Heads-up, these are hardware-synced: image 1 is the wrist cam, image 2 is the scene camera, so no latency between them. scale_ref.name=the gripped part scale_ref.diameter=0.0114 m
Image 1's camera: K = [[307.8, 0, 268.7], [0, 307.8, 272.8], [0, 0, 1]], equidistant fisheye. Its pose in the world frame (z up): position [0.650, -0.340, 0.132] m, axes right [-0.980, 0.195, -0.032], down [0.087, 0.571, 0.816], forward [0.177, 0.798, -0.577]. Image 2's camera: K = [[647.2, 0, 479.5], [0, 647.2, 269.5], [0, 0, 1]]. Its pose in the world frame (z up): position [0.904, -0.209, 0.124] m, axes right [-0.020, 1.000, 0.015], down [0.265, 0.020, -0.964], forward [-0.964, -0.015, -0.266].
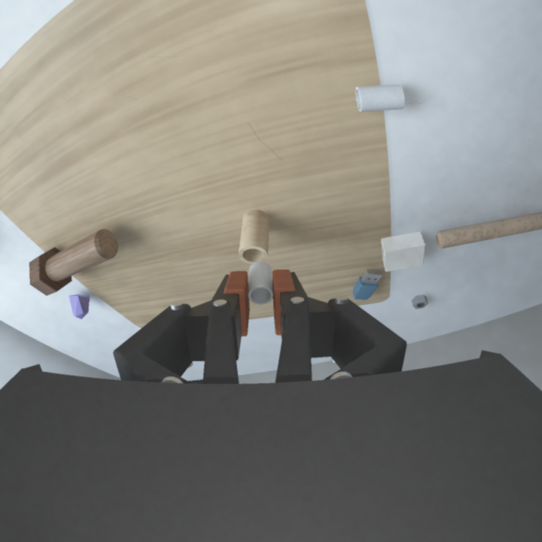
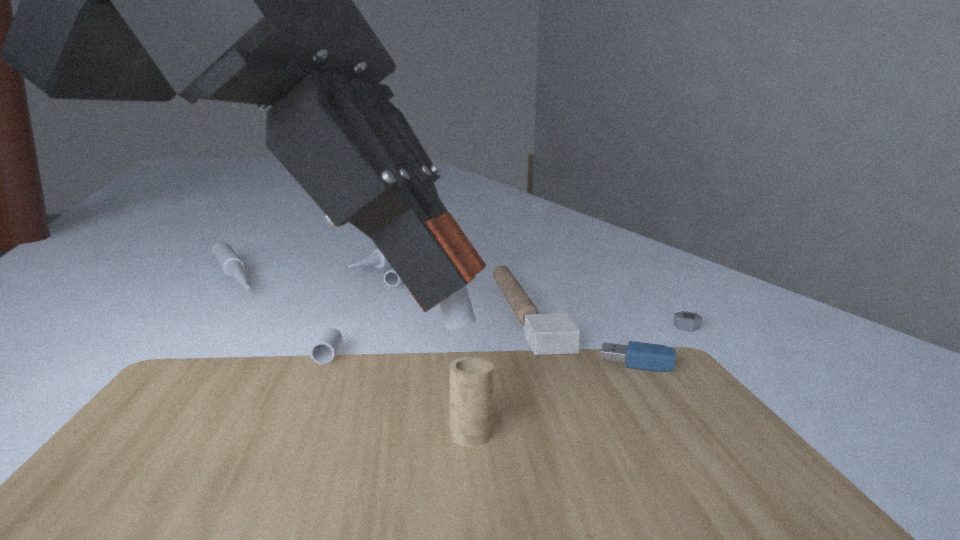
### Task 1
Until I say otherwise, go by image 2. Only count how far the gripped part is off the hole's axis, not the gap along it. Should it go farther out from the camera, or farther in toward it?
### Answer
Farther in toward the camera, 6 mm.
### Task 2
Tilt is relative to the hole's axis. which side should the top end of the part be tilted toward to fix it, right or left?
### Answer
right
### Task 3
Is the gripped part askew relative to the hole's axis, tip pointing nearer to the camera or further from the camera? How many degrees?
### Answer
7.7° nearer
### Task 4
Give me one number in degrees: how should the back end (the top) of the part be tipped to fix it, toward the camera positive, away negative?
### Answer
+7.7°
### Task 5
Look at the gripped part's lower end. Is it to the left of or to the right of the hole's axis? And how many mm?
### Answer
4 mm left
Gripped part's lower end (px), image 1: (260, 270)
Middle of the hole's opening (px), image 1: (253, 255)
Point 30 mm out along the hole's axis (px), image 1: (249, 303)
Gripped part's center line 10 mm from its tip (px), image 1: (260, 283)
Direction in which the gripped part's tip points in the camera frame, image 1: [-0.03, -0.60, 0.80]
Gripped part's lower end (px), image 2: (461, 324)
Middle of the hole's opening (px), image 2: (471, 365)
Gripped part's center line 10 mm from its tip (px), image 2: (453, 298)
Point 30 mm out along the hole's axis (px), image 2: (472, 286)
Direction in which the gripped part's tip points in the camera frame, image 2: [0.27, 0.95, 0.13]
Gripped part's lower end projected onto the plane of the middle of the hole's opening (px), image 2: (460, 359)
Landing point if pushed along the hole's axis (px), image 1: (261, 249)
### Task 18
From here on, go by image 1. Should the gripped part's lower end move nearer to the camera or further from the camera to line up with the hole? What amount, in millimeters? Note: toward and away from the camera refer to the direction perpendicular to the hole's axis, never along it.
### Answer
5 mm further
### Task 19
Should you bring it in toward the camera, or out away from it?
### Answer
Out away from it
